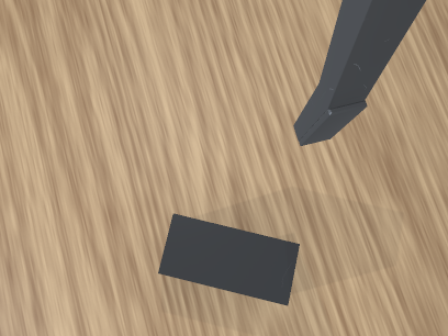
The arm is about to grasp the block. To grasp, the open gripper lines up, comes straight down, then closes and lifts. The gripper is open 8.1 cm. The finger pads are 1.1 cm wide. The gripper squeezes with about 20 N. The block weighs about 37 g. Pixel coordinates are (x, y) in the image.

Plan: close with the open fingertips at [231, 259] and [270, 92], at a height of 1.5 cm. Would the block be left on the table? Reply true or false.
true
